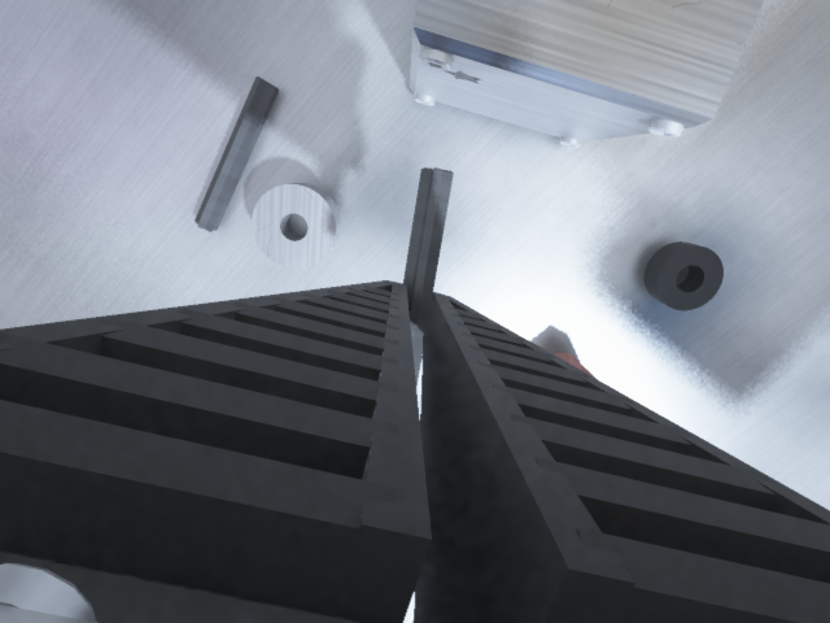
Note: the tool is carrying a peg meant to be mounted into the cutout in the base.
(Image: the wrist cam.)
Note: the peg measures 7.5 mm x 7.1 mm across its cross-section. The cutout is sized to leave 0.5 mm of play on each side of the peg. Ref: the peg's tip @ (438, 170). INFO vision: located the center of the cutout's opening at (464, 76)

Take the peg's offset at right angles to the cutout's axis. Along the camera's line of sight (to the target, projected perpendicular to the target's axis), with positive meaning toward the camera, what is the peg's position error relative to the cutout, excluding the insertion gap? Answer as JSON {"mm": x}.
{"mm": 2.7}
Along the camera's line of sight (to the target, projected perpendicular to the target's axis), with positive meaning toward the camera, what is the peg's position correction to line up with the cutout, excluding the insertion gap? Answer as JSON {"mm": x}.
{"mm": -2.7}
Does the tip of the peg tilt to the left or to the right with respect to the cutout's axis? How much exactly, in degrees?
6° left
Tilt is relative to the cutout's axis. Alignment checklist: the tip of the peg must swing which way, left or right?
right
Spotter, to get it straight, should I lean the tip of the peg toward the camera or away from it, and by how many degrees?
Toward the camera, 8°
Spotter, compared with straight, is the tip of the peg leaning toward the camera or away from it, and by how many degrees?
Away from the camera, 8°
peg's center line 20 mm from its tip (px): (424, 258)
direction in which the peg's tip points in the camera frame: [0.16, -0.97, -0.16]
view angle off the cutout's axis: 79°
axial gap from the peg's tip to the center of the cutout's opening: 20.1 mm
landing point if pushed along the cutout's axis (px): (464, 74)
